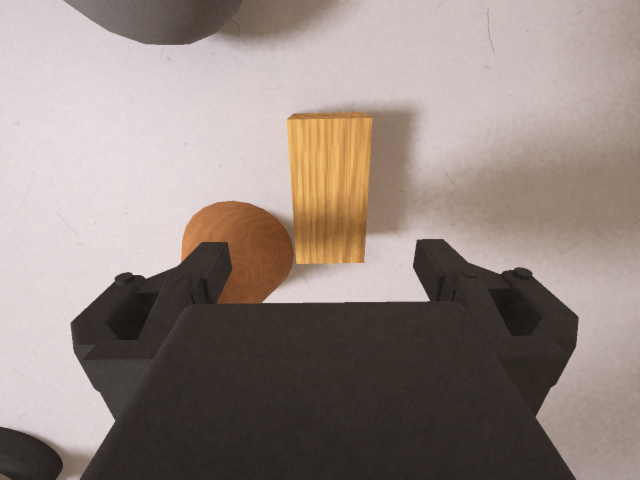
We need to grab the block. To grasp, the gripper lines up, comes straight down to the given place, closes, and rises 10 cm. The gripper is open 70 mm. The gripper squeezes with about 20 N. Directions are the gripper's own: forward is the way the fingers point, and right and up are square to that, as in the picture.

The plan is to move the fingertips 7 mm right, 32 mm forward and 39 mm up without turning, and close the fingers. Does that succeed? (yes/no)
yes
